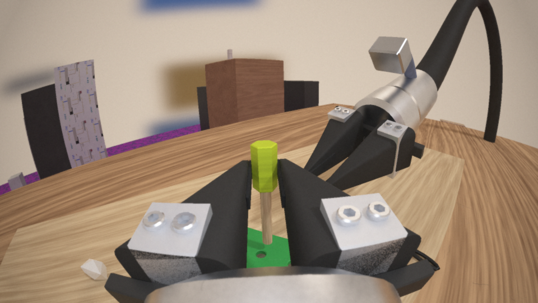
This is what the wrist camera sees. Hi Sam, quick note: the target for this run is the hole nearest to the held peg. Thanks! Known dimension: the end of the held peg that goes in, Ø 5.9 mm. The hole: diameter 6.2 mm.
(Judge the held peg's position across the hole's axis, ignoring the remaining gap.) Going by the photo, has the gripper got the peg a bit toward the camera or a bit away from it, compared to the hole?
A bit away from the camera, 4 mm.
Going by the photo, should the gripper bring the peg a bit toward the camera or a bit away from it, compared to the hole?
A bit toward the camera, 4 mm.
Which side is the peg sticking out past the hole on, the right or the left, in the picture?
right
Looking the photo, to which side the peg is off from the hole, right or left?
Right
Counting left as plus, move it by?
5 mm
